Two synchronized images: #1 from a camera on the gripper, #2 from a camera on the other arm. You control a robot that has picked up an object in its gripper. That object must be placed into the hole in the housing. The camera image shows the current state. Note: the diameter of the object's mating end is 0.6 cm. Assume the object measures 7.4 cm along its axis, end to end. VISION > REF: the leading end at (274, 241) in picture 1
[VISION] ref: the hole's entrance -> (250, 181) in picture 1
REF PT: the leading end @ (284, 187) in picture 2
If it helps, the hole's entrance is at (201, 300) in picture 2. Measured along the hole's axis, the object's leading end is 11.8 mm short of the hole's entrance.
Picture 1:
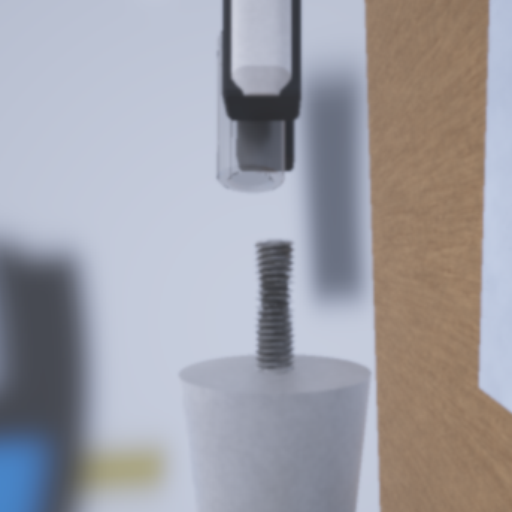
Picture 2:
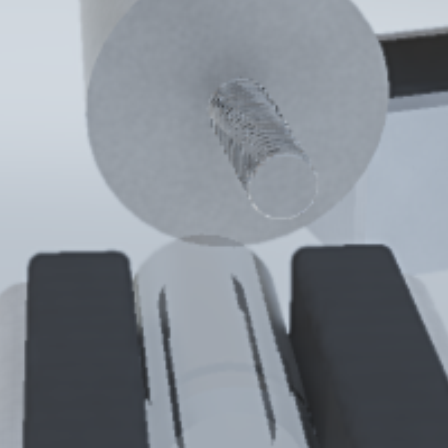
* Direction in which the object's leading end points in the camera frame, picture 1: [-0.01, -1.00, -0.07]

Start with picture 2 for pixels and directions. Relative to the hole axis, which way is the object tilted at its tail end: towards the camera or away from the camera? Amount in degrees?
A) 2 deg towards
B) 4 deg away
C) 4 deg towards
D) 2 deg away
A

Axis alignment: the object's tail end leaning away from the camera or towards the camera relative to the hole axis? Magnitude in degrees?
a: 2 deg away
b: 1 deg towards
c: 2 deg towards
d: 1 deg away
c
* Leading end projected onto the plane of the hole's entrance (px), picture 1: (274, 161)
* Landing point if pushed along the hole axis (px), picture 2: (304, 249)
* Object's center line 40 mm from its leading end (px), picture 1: (275, 506)

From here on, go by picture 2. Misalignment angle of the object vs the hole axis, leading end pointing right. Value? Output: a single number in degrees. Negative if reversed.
+5

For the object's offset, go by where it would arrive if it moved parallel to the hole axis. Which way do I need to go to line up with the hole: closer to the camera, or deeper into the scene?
Deeper into the scene.

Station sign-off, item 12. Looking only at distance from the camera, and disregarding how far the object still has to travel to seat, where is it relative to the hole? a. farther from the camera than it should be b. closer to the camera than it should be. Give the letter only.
b
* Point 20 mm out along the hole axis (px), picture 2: (182, 195)
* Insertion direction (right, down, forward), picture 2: [0.02, 0.34, -0.94]
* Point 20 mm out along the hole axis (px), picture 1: (250, 301)

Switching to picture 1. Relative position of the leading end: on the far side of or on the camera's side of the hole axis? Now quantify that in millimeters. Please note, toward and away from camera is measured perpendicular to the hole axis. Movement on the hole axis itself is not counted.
Camera's side, 7.8 mm

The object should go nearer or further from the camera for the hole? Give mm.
Further, 7.8 mm.

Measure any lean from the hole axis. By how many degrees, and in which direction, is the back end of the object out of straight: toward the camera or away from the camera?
5°, away from the camera
